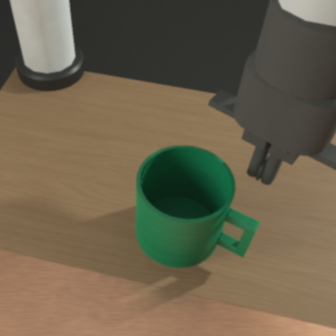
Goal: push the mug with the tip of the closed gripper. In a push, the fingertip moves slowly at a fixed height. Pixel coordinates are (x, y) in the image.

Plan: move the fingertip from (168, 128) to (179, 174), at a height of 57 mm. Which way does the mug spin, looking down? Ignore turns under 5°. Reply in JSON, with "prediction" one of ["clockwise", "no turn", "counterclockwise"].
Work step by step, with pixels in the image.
In the image, it goes mostly down.
The center of mass is at (185, 214). Projected to the push's height, it's at (188, 198).
The push's line passes through the center of mass.
Pushing down, through the center of mass, slides it with almost no turn.
Answer: {"prediction": "no turn"}
